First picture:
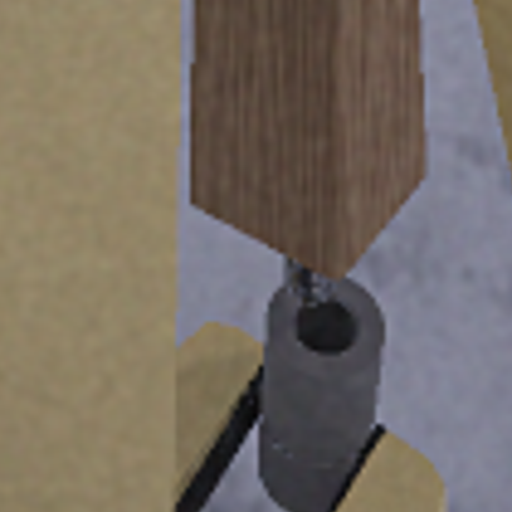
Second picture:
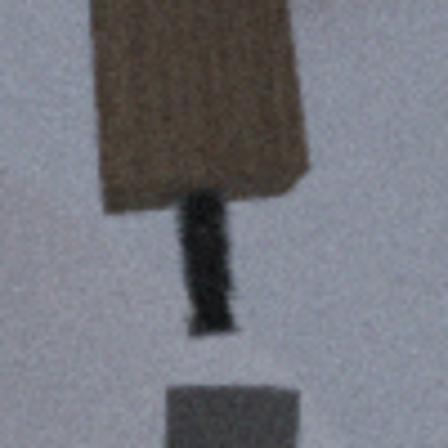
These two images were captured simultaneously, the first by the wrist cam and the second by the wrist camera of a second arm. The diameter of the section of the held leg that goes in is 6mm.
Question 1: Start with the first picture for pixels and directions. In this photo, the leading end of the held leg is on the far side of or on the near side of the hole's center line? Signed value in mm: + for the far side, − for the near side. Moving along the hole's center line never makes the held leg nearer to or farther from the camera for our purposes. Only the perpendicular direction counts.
1
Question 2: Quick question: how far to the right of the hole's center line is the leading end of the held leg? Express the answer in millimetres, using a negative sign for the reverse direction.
-2
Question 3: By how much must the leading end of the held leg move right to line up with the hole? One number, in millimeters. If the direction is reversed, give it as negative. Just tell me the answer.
2
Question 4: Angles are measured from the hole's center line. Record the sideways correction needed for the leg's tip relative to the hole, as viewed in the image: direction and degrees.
Left, 4°
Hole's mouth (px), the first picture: [325, 322]
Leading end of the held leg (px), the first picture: [310, 284]
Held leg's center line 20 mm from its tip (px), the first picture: [308, 145]
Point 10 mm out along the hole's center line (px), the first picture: [330, 264]
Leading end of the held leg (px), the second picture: [213, 335]
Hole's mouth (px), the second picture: [232, 388]
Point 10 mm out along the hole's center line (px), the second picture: [234, 291]
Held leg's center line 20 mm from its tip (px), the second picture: [194, 138]
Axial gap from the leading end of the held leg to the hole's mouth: 5 mm
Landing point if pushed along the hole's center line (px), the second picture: [212, 389]
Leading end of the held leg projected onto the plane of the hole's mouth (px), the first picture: [308, 316]
